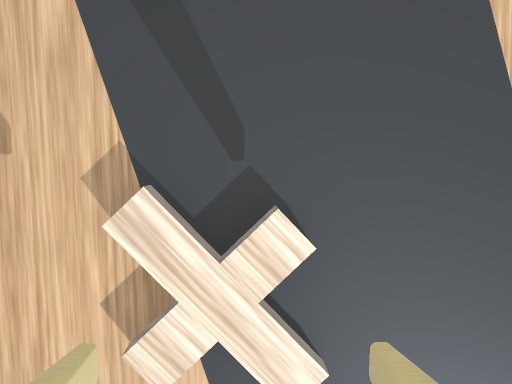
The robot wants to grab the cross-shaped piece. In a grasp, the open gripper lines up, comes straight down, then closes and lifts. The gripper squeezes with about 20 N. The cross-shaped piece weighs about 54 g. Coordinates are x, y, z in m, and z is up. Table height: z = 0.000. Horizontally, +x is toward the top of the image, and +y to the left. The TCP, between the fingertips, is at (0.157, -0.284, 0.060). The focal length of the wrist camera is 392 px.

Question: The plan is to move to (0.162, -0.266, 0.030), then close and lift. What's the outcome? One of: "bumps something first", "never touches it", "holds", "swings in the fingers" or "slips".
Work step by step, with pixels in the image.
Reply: Open fingertips: (81, 317) and (308, 316)
Their height above the table: 0.030 m
Way in: clear.
Between the pads: nothing. They close 0.014 m short of it.
Answer: never touches it

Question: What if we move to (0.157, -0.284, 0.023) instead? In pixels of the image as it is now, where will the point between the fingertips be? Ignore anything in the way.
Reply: (236, 321)

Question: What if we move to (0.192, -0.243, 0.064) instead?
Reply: (123, 273)

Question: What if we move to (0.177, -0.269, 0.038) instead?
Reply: (203, 289)
